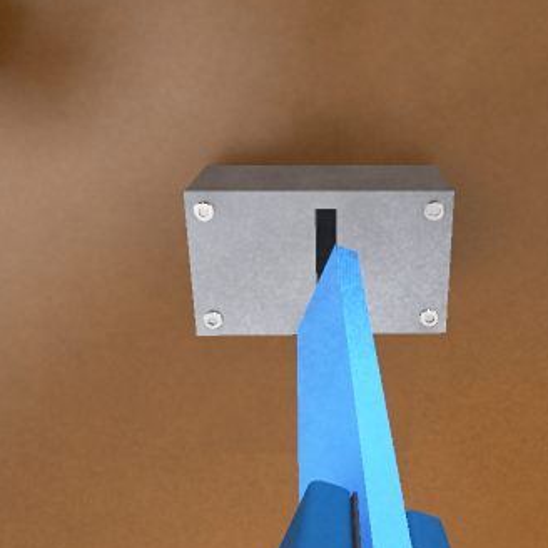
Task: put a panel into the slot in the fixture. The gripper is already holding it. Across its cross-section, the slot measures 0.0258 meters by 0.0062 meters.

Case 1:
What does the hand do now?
Tilt the panel's rear end 3° left and 9° towards the camera, pivoting on its tip. Roll it 22° counterclockwise, as seen from its rear end. Shift the panel 0.16 cm away from the camera. Then push it straight in.
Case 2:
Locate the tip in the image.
[326, 291]
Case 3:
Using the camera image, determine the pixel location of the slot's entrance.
[326, 252]
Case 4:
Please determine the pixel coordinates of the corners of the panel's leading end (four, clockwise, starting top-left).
[335, 244], [357, 251], [317, 336], [297, 329]
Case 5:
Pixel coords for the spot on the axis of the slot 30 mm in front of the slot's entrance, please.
[326, 288]
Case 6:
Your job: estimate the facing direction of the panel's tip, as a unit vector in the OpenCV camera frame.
[-0.08, -0.52, 0.85]
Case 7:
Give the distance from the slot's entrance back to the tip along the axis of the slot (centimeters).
3.68 cm
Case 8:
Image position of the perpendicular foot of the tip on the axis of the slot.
[326, 298]
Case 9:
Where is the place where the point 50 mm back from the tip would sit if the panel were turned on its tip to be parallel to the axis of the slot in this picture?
[325, 393]
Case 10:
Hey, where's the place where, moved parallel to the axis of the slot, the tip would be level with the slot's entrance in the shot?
[326, 247]
